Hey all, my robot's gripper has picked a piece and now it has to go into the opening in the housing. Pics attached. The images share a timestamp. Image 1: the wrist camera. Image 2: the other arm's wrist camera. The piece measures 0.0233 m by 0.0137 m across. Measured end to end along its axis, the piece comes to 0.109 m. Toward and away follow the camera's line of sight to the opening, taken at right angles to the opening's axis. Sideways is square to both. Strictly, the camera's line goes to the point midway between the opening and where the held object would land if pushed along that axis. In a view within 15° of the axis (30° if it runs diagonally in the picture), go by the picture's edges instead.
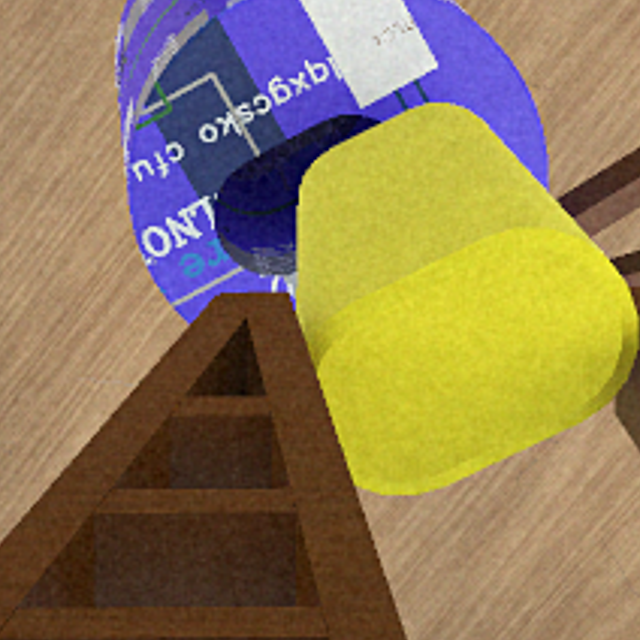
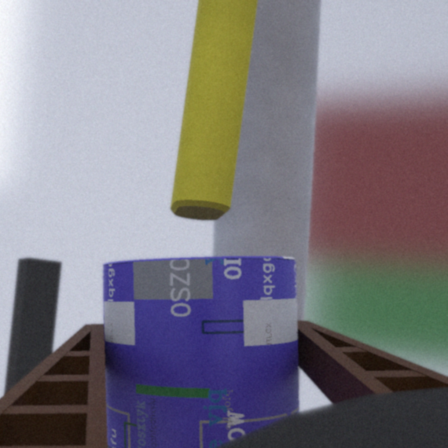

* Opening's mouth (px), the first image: (312, 196)
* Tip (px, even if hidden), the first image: (398, 182)
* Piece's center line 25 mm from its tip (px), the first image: (408, 209)
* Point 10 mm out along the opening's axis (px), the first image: (321, 217)
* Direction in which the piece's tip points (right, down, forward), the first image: [0.16, -0.08, 0.98]
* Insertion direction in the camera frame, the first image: [0.06, -0.20, 0.98]
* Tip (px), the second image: (198, 213)
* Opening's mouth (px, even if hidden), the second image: (194, 262)
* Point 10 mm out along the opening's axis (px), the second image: (193, 224)
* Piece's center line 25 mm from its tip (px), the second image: (211, 116)
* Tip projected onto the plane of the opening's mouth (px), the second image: (199, 260)
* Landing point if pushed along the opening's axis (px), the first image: (384, 158)

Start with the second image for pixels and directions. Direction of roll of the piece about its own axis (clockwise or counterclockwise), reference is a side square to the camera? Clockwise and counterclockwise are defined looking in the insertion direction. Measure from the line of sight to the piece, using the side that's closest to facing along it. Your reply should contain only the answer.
Counterclockwise

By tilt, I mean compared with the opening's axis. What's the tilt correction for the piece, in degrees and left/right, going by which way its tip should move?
9° right

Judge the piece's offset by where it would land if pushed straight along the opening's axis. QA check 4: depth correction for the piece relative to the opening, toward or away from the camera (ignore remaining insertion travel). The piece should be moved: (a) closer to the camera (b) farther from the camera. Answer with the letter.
b

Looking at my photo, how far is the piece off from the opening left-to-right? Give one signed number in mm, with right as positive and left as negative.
+1 mm

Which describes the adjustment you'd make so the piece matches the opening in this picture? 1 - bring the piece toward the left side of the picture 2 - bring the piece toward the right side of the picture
1

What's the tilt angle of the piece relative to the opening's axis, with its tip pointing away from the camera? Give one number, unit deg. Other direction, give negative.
-3

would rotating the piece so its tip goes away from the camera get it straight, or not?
yes

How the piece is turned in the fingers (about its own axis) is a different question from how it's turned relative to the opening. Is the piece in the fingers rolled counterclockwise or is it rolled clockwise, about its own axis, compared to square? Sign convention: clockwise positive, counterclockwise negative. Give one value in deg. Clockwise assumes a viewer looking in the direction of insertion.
-27
